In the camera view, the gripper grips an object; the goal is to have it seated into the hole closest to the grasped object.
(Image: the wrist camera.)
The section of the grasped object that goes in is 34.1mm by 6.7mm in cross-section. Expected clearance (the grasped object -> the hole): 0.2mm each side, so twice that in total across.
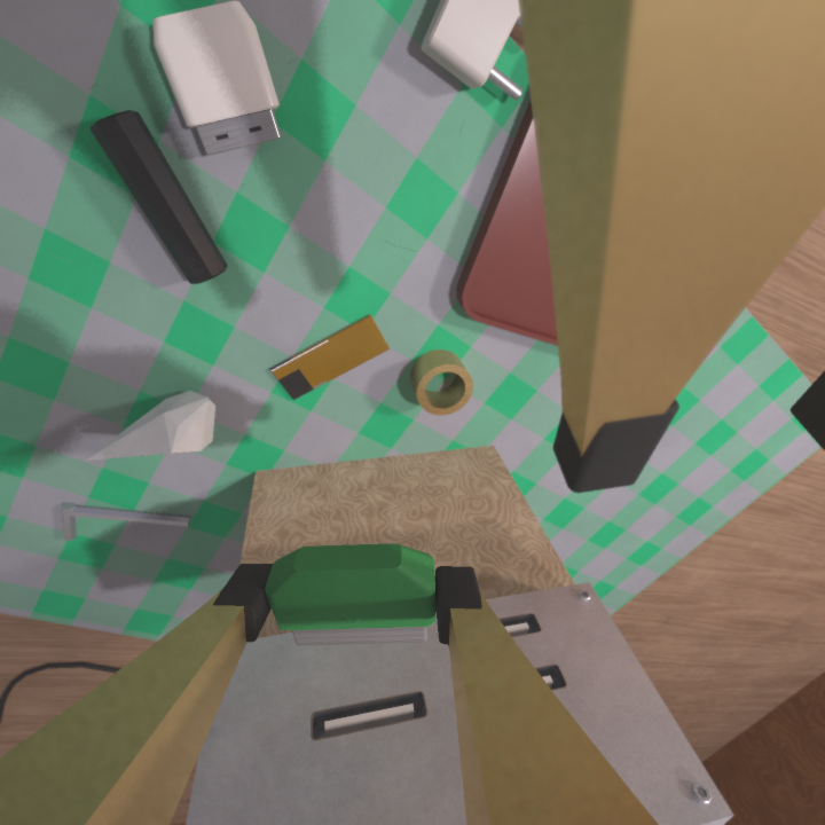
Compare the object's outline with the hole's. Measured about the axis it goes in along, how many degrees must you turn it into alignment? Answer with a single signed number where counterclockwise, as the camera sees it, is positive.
+10.9 degrees

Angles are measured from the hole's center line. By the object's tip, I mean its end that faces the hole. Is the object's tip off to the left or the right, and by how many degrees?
The right, 3.3°

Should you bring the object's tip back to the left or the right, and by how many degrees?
The left, 3.3°

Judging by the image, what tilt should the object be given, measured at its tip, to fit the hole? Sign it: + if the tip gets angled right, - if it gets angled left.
-3.3°

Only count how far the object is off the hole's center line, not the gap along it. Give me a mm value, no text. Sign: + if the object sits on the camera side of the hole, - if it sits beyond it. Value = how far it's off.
-2.6
